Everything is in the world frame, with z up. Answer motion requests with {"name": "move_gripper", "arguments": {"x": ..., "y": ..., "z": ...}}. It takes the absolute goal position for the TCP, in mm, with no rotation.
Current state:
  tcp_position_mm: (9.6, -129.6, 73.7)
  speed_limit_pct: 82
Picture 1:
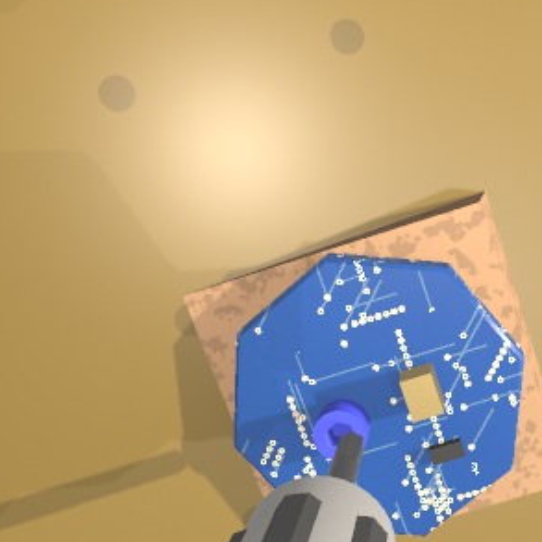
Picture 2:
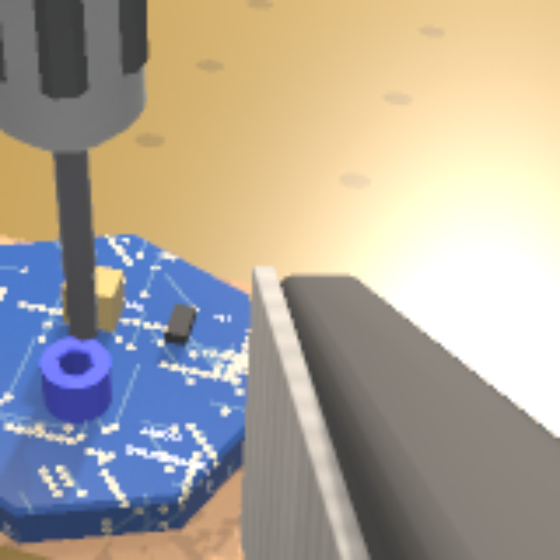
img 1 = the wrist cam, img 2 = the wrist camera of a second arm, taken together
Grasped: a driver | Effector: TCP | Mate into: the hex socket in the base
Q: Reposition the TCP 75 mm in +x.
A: {"name": "move_gripper", "arguments": {"x": 84.6, "y": -129.6, "z": 73.7}}
